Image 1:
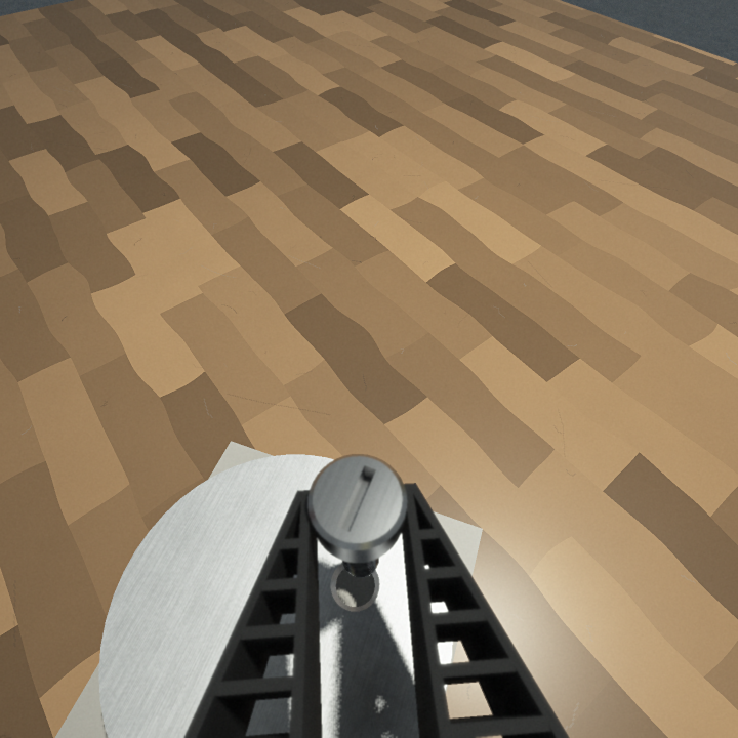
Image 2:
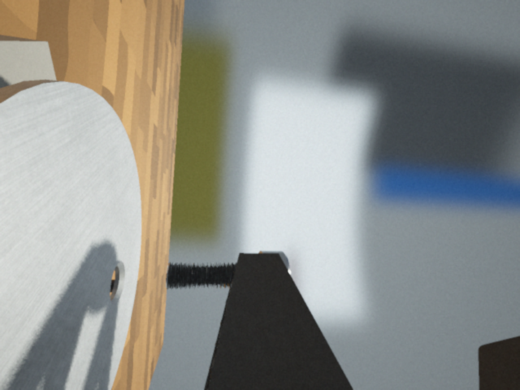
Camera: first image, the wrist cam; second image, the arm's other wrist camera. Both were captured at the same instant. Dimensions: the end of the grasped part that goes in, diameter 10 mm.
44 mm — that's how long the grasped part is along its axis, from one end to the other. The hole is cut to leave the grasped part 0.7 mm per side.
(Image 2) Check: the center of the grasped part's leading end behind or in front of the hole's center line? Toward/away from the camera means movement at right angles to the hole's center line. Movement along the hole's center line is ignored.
behind
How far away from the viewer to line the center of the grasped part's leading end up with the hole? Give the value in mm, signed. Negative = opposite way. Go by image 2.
-2.8
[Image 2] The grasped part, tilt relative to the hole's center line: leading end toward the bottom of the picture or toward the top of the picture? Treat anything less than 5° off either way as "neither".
neither
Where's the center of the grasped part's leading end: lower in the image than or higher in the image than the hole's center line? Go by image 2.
higher
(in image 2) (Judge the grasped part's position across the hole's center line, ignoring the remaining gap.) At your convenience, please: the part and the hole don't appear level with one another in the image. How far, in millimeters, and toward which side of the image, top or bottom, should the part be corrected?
Toward the bottom, 2.2 mm
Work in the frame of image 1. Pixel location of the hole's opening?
x=355, y=584
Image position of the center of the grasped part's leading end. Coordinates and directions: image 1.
x=360, y=558
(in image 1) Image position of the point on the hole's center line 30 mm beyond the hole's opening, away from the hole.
x=352, y=556
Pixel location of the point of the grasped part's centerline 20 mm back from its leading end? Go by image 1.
x=359, y=535
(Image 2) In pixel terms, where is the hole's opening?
x=118, y=282
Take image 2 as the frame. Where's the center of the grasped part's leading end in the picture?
x=167, y=275
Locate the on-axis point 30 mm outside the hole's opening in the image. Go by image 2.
x=207, y=281
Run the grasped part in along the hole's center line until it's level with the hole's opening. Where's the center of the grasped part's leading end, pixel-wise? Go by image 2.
x=121, y=275
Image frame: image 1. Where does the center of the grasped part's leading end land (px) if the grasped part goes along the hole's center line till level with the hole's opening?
x=361, y=572
